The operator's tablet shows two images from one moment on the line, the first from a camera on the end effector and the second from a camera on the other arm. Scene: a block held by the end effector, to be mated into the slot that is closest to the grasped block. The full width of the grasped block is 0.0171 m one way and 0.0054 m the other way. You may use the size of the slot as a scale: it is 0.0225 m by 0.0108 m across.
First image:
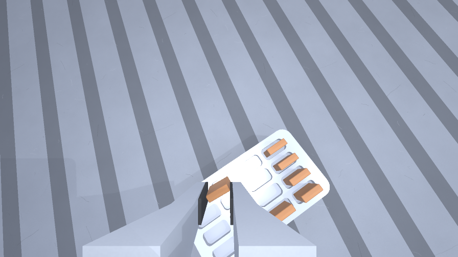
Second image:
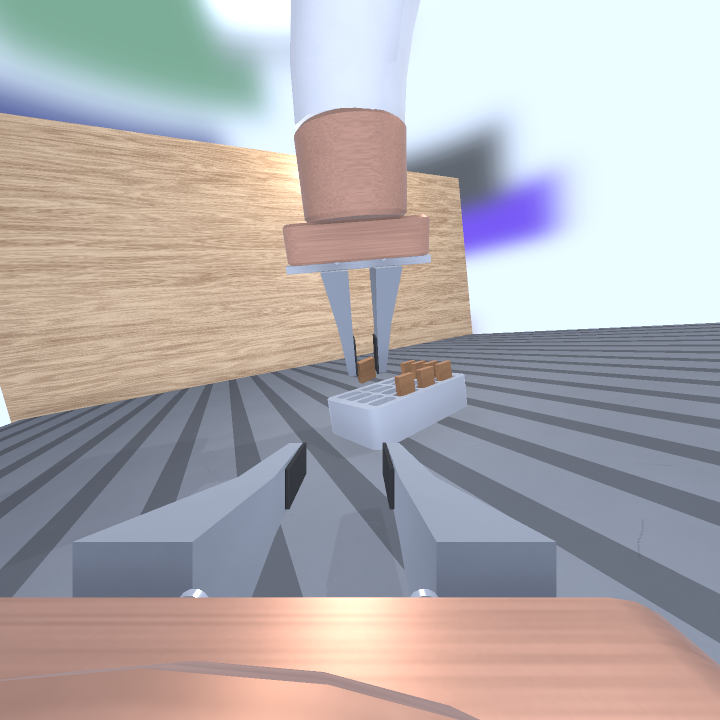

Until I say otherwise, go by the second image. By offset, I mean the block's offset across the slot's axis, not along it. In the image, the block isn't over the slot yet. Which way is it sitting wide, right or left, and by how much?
Left, 3.0 mm

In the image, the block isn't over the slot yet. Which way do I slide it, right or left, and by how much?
Right, 3.0 mm

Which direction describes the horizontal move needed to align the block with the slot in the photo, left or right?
Right

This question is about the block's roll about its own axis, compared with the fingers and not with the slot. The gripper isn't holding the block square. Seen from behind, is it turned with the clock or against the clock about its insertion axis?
It's turned against the clock.

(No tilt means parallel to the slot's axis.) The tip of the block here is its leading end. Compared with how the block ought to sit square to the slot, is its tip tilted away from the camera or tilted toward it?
Away from the camera
